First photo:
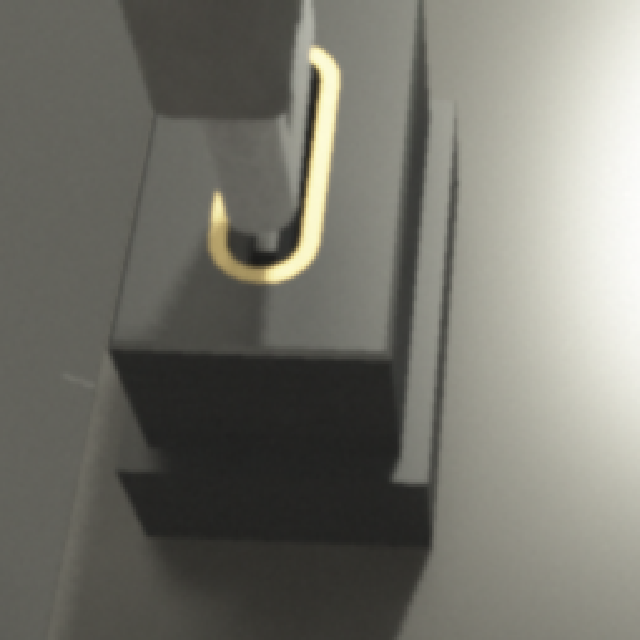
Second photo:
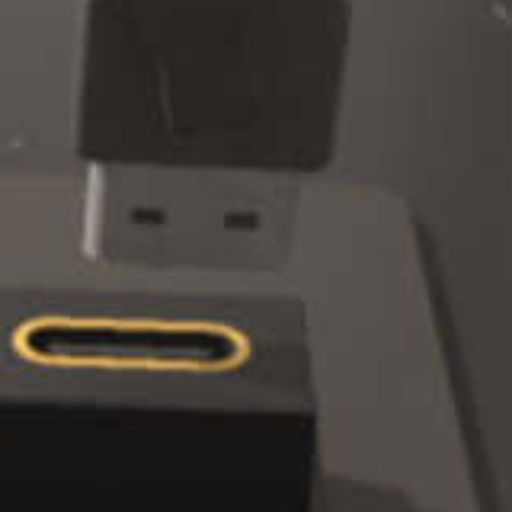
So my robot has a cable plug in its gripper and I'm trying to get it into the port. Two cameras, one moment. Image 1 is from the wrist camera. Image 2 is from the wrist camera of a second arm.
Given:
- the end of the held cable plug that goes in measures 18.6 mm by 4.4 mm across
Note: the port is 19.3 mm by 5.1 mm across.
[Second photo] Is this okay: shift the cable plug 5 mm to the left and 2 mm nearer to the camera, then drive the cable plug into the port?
Yes. It's already straight, so go ahead.

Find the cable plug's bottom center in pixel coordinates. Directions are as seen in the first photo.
(270, 115)

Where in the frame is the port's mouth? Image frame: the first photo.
(276, 157)

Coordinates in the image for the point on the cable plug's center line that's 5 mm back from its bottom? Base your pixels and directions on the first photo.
(258, 54)

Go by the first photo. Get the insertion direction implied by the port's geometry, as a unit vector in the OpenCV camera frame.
[-0.03, 0.44, 0.90]

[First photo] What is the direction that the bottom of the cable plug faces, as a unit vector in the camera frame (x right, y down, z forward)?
[-0.02, 0.40, 0.91]

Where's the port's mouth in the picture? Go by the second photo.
(130, 344)

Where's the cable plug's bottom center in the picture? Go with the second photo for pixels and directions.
(187, 256)

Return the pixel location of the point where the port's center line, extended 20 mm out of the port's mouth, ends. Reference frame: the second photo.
(139, 155)

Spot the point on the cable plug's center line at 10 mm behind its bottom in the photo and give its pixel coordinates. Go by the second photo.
(197, 160)

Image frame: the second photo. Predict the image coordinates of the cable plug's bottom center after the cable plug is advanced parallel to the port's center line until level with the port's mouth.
(183, 337)

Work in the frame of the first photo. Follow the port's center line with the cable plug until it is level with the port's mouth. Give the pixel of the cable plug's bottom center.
(289, 212)
